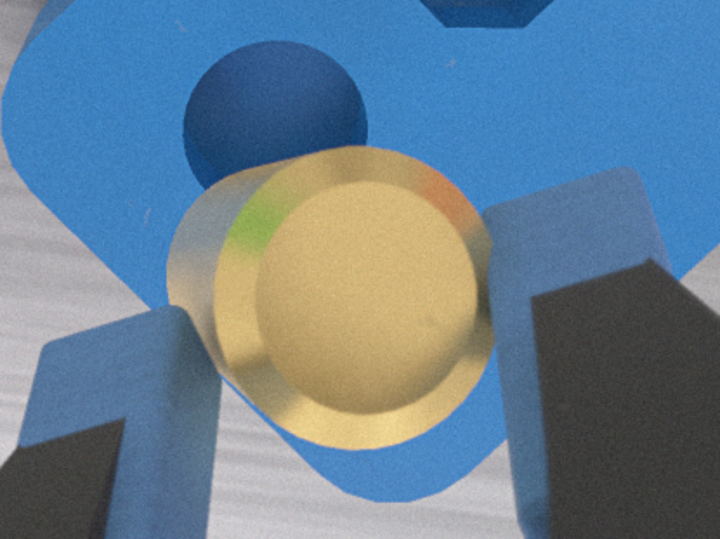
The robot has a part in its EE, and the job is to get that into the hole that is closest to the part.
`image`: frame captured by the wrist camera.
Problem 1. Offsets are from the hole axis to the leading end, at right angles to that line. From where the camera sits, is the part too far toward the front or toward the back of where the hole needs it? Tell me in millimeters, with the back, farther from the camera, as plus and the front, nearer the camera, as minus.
+6 mm
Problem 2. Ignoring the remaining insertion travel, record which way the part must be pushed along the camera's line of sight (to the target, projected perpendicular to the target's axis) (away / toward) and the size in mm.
Toward, 6 mm
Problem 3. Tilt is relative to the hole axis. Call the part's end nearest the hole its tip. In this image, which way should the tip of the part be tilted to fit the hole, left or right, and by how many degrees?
Right, 7.5 degrees
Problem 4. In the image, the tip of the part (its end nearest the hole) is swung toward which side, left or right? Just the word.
left
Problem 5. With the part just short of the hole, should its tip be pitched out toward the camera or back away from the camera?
Out toward the camera
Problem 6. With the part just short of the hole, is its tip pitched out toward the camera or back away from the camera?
Back away from the camera
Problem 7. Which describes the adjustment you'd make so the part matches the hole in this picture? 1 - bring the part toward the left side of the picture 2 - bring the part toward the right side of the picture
2
